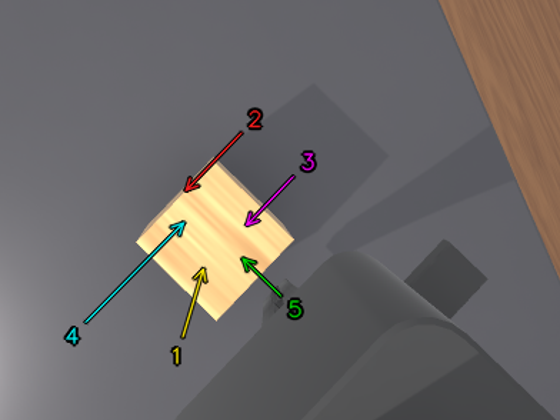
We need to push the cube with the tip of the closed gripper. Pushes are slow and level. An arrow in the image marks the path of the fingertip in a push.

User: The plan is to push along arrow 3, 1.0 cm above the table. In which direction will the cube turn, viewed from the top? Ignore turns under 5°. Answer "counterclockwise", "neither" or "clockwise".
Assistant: clockwise
